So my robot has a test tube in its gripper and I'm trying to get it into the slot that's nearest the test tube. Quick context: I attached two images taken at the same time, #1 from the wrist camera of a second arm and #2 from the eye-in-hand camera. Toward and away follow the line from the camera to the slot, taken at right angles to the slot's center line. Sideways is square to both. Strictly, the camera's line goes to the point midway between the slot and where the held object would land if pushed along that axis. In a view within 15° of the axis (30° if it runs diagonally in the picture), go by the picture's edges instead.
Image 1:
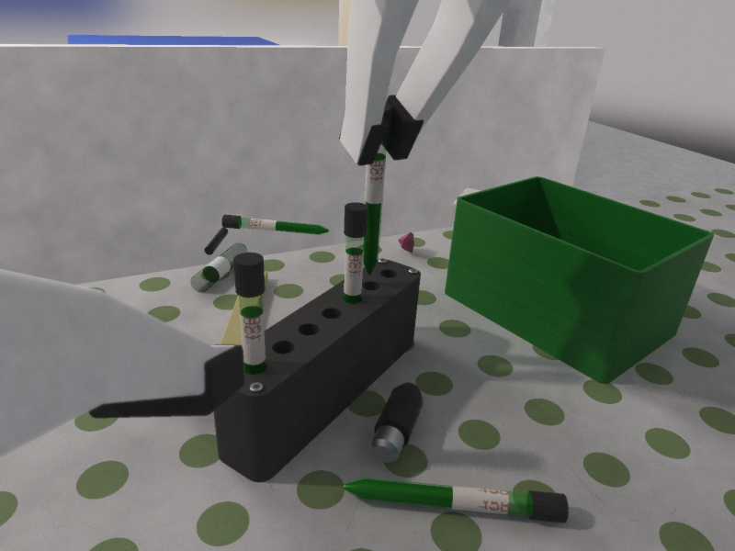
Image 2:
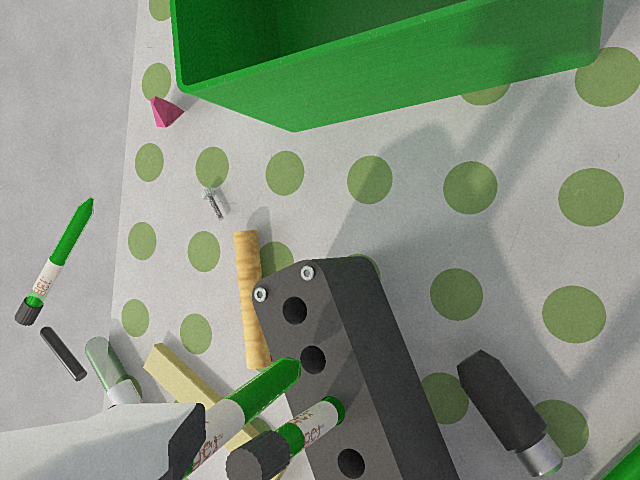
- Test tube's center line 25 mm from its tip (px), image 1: (371, 237)
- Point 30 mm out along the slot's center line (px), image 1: (374, 238)

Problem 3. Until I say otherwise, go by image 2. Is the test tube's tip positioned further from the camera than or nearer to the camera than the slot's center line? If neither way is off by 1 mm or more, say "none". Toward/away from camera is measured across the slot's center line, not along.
Further
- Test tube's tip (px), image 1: (369, 274)
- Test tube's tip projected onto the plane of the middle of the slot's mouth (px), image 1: (368, 283)

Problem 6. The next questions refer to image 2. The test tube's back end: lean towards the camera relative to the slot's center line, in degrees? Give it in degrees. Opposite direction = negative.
4

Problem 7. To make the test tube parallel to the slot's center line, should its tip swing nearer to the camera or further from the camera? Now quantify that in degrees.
4 degrees nearer

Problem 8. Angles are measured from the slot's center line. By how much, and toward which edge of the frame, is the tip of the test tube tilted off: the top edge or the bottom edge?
7° toward the top edge
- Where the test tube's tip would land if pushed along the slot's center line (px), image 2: (305, 359)
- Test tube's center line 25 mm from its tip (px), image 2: (266, 386)
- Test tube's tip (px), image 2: (297, 363)
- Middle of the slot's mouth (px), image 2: (312, 359)
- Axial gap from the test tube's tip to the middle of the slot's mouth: 6.3 mm
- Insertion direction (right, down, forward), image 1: [-0.05, 0.88, 0.47]
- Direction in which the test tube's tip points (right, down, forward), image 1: [-0.05, 0.81, 0.59]

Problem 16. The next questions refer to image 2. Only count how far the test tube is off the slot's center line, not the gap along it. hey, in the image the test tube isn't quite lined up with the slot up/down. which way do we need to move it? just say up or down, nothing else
down

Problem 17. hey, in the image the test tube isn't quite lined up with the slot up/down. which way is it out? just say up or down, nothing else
up
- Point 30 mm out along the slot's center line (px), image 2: (268, 379)
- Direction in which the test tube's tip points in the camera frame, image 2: [0.34, -0.08, 0.94]
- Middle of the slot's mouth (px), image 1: (371, 285)
